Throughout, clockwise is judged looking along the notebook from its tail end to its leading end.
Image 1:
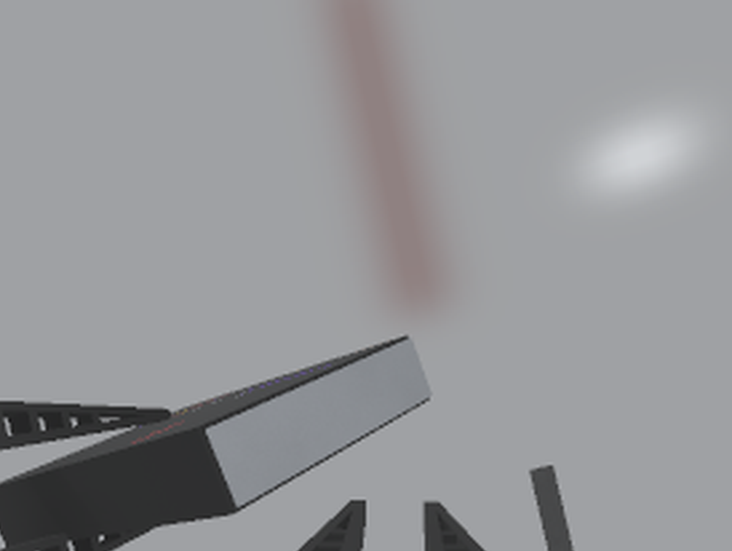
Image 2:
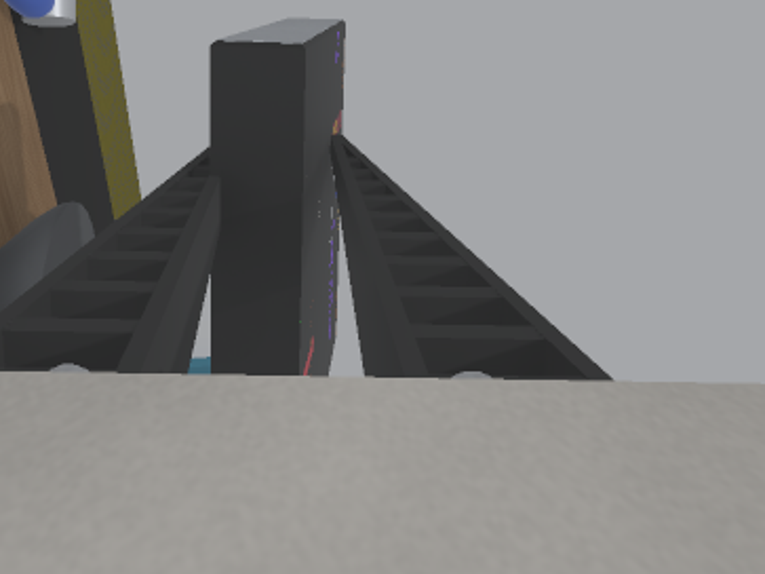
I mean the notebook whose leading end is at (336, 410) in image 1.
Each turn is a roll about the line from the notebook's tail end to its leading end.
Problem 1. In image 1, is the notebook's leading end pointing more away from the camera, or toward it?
Toward
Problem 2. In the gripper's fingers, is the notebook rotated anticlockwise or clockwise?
Clockwise
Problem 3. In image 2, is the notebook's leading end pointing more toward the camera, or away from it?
Away
